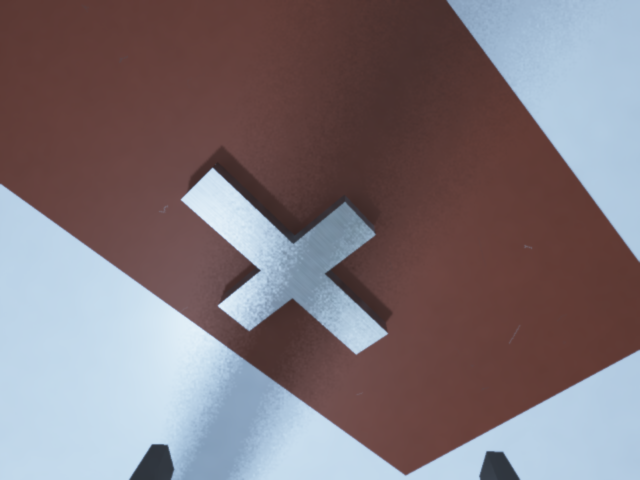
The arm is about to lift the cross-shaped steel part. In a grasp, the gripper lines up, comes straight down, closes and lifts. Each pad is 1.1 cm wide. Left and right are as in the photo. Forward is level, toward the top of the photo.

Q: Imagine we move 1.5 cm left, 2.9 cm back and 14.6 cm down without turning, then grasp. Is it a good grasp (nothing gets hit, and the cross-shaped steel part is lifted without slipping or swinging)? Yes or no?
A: Yes
